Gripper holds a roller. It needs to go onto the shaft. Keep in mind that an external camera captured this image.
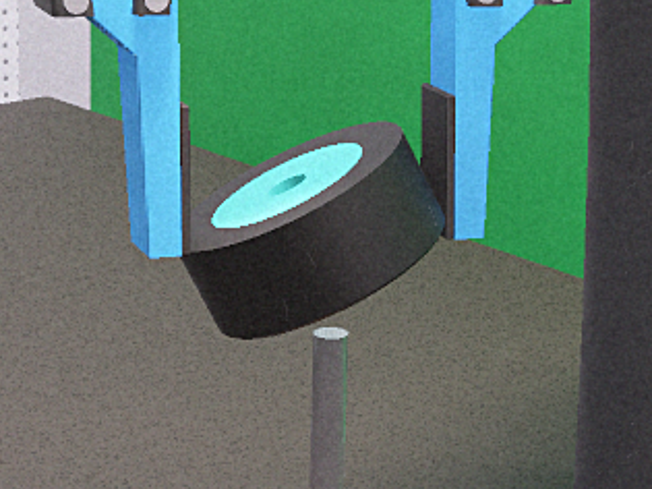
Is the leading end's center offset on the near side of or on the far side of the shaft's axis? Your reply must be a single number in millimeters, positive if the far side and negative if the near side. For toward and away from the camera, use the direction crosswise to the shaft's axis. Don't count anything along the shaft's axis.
+3
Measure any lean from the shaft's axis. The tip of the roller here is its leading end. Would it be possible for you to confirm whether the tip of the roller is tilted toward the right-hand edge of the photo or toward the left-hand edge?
It is tilted toward the right-hand edge.
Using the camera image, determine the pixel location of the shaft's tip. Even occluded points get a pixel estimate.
[330, 332]
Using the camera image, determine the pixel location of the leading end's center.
[333, 273]
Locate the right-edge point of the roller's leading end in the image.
[446, 222]
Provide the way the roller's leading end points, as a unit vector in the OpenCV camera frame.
[0.40, 0.84, 0.36]
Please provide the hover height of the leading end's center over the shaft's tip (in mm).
11
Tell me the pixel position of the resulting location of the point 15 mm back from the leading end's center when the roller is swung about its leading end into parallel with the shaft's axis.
[335, 202]
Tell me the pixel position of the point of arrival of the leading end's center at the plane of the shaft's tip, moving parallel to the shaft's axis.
[331, 327]
